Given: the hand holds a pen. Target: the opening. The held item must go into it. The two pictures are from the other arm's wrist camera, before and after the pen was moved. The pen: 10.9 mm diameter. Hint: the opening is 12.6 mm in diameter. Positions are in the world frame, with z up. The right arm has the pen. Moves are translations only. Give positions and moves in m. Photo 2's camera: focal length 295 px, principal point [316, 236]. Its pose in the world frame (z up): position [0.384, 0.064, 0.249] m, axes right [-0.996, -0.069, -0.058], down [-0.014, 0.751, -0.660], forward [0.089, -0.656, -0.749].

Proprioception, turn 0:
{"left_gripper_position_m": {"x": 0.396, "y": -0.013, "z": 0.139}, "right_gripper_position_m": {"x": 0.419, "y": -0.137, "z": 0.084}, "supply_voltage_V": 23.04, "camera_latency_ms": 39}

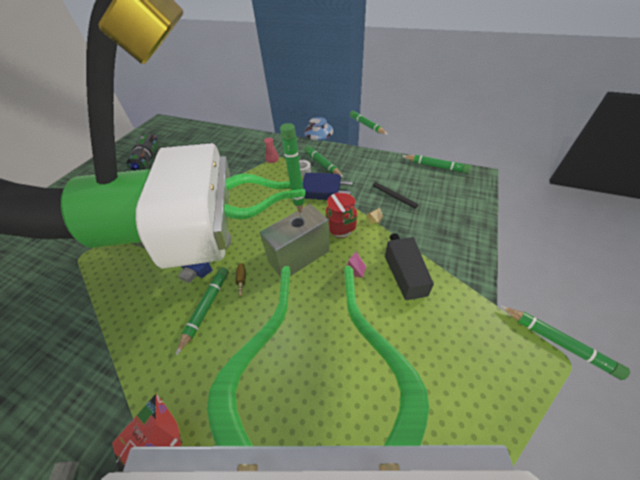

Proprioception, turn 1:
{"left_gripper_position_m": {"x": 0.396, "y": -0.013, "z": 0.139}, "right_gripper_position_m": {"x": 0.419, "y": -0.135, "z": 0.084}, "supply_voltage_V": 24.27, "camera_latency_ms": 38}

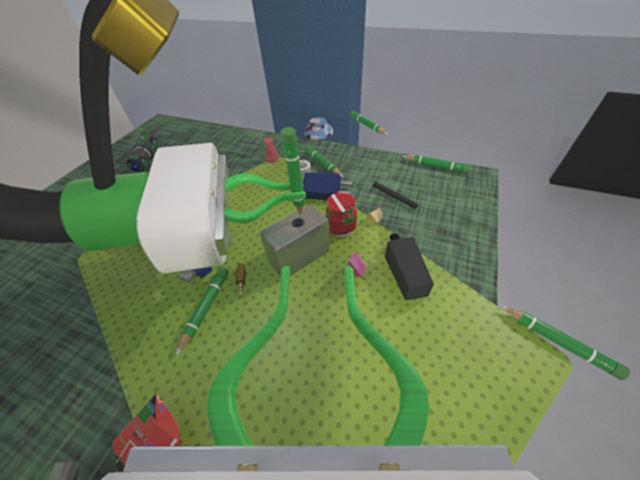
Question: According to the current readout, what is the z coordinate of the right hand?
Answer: 0.084 m
